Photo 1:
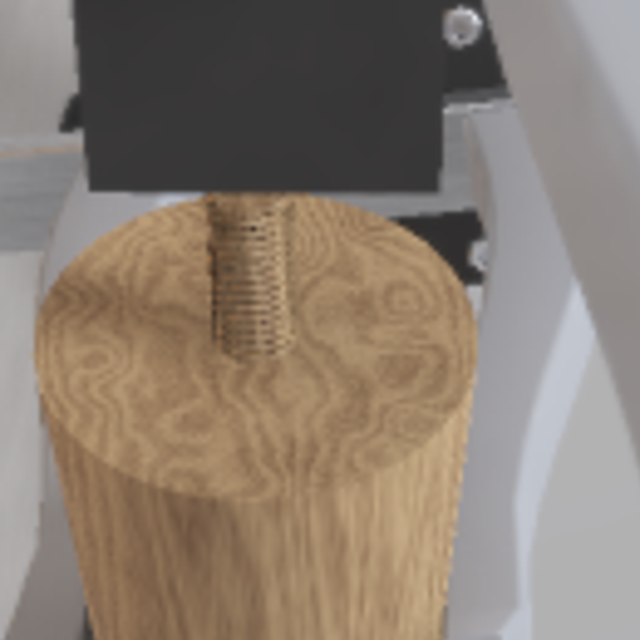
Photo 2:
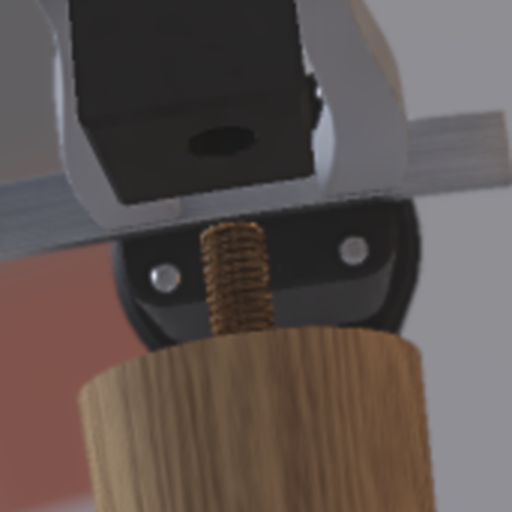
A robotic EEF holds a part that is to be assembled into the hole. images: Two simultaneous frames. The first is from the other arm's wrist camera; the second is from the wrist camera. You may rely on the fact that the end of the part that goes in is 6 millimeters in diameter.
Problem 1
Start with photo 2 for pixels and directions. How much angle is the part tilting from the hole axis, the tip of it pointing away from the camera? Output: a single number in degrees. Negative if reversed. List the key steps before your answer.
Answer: Tip at (231, 233)
20 mm back along its center line: (259, 446)
If it were straight, that would be at (259, 446)
The difference has a component of 0.0 px away from the camera
At about 2.24 px/mm, that's 0.0 / 2.24 = 0.0 mm
Its rear end leans asin(0.0 / 20) = 0° that way
Answer: 0
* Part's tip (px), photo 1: (249, 183)
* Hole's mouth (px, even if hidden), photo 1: (243, 73)
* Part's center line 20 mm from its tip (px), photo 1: (257, 394)
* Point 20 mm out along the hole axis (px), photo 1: (252, 303)
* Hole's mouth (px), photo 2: (222, 143)
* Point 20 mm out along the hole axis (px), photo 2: (247, 346)
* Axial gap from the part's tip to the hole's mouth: 9.1 mm
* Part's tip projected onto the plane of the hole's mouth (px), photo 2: (220, 143)
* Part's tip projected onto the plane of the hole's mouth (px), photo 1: (245, 73)
